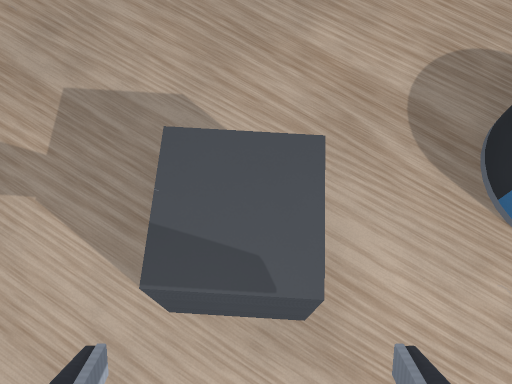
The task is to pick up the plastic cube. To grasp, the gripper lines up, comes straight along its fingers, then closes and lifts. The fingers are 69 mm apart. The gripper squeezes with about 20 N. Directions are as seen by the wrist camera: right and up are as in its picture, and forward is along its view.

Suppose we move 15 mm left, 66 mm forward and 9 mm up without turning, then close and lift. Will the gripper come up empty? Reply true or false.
true

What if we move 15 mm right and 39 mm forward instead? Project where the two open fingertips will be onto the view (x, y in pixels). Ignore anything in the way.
(191, 316) and (403, 316)

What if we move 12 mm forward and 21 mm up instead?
(122, 263) and (379, 264)

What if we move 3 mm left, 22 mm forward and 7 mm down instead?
(122, 355) and (359, 355)
